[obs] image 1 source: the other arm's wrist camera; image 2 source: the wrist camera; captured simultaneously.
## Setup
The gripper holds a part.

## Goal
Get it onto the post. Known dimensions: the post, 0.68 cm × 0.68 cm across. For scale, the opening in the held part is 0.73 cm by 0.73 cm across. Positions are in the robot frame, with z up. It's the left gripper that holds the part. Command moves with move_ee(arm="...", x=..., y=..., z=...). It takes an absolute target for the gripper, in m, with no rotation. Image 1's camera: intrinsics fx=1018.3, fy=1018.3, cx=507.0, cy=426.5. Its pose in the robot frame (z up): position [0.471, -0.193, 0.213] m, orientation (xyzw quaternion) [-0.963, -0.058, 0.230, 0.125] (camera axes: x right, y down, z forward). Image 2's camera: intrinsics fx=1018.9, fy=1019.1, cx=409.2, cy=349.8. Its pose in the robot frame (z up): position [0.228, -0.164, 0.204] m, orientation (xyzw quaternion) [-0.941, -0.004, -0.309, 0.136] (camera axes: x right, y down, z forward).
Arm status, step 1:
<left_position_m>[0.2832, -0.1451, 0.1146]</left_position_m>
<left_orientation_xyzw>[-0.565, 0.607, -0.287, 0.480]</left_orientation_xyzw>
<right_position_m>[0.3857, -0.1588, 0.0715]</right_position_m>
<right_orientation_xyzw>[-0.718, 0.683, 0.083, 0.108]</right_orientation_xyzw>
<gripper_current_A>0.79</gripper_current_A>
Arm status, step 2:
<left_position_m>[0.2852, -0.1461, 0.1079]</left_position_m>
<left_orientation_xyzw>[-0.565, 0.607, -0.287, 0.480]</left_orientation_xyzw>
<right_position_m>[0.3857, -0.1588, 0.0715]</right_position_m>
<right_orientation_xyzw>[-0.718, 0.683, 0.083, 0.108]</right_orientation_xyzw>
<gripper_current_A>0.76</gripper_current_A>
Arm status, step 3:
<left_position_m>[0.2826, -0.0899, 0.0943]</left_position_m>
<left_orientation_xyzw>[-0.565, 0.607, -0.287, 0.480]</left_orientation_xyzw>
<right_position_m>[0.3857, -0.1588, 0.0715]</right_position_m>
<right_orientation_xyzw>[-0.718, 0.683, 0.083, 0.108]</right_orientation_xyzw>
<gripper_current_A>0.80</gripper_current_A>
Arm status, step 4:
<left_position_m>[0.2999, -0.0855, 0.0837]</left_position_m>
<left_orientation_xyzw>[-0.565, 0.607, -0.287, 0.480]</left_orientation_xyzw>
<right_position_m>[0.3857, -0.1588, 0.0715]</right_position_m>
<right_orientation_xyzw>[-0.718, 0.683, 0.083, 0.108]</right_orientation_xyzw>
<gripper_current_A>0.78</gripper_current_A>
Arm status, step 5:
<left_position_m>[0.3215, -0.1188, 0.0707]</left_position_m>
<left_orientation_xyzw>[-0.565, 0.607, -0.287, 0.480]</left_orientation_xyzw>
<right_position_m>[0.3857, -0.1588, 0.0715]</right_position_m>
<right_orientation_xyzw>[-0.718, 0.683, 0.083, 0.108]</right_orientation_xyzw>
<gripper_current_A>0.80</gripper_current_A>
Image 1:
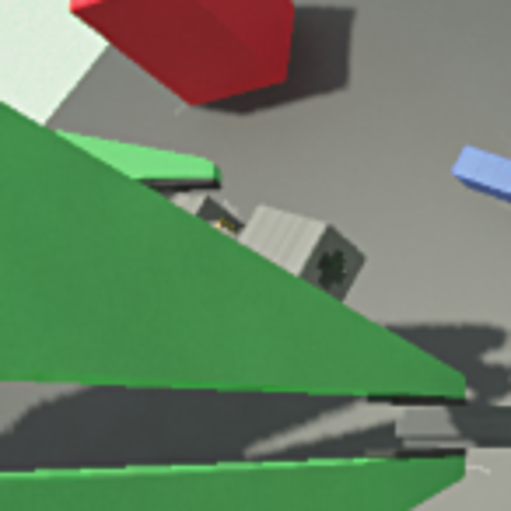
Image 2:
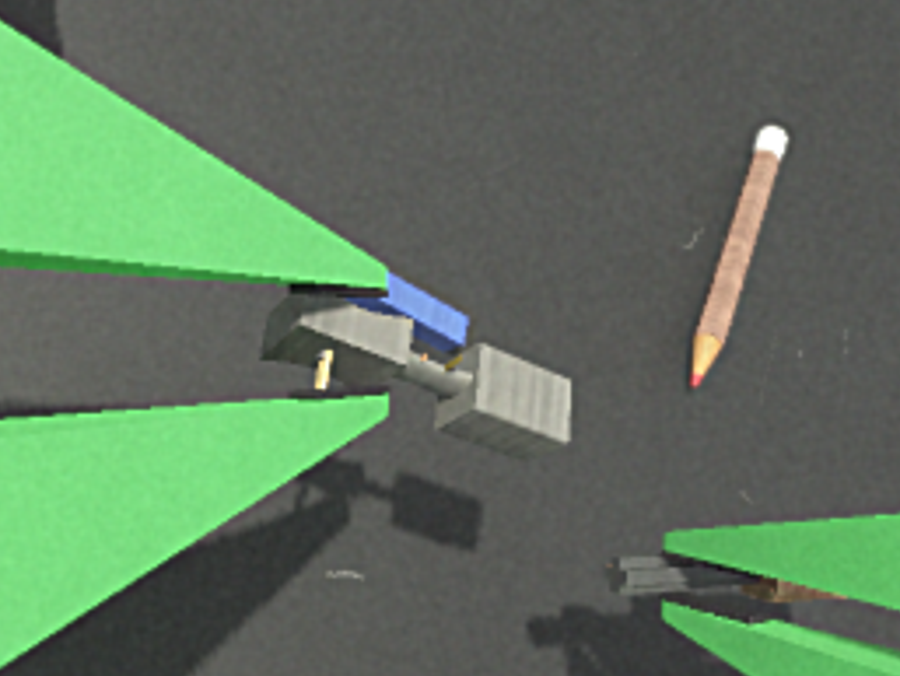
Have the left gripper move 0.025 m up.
move_ee(arm="left", x=0.3215, y=-0.1188, z=0.0957)
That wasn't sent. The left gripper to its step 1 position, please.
move_ee(arm="left", x=0.2832, y=-0.1451, z=0.1146)
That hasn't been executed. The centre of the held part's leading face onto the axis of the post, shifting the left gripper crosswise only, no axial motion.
move_ee(arm="left", x=0.3234, y=-0.1460, z=0.0611)
